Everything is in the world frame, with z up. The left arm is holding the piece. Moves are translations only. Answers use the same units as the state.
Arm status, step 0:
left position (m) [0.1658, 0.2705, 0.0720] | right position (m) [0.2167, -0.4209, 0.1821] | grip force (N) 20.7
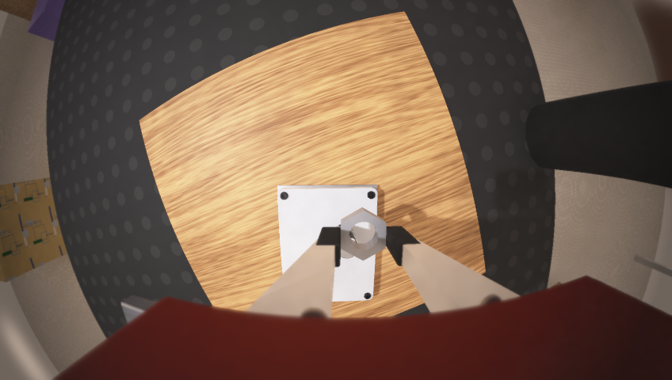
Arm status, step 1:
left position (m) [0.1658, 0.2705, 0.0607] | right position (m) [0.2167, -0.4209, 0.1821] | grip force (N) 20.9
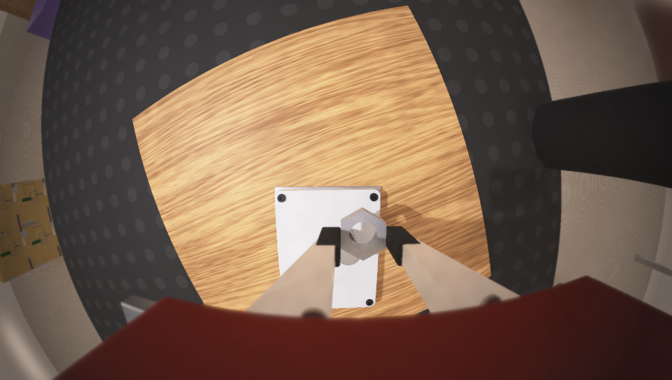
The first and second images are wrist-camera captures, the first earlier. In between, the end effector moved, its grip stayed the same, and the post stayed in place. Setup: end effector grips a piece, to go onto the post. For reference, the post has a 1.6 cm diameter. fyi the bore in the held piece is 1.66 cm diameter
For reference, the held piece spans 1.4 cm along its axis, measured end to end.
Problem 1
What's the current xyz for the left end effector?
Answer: [0.1658, 0.2705, 0.0607]
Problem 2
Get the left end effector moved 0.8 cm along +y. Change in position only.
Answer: [0.0000, 0.0080, 0.0000]
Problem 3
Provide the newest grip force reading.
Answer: 20.9 N
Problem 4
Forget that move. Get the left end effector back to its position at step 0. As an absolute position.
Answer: [0.1658, 0.2705, 0.0720]
